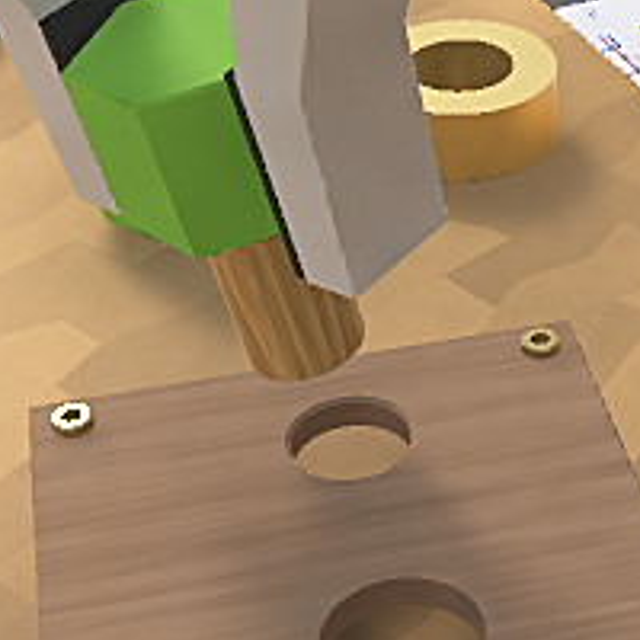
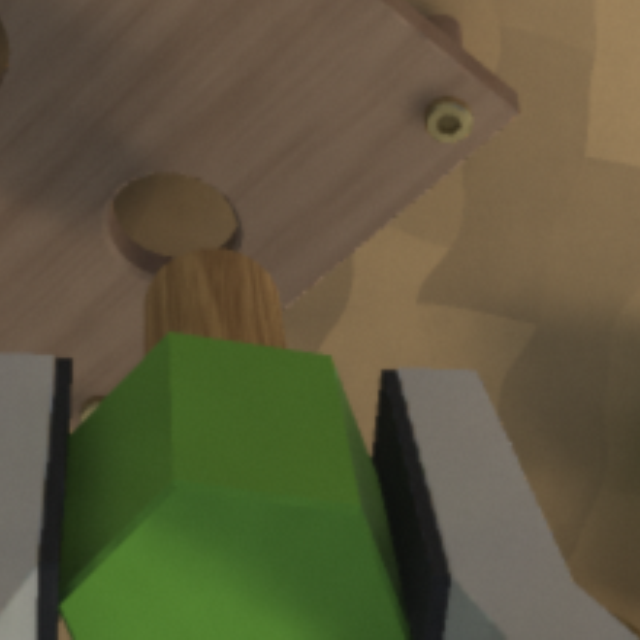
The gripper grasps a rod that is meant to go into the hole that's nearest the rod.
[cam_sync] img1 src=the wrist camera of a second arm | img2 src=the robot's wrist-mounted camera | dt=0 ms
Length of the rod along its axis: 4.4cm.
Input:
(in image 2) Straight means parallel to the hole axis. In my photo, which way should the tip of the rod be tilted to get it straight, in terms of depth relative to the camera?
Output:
Toward the camera
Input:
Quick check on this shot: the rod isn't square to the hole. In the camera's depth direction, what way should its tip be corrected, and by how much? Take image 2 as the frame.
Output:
Toward the camera, 8°
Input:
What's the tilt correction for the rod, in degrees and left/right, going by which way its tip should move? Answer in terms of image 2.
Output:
7° right
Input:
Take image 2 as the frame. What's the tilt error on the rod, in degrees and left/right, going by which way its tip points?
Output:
7° left
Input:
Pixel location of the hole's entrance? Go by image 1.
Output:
(350, 436)
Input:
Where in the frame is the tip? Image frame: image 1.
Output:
(307, 342)
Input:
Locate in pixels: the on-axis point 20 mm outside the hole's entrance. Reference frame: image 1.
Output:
(337, 310)
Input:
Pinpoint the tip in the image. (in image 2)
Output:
(211, 308)
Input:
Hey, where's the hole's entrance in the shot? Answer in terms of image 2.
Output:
(171, 230)
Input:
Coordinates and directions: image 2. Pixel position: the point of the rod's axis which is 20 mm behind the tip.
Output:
(221, 429)
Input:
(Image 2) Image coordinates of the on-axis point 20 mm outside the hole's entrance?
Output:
(148, 351)
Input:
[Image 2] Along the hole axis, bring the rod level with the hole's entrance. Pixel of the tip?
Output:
(222, 235)
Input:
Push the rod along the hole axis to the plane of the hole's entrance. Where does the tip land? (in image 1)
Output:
(316, 419)
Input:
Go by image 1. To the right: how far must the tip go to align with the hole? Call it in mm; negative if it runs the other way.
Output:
4.0
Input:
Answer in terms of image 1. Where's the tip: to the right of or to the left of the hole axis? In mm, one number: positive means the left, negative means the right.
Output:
4.0
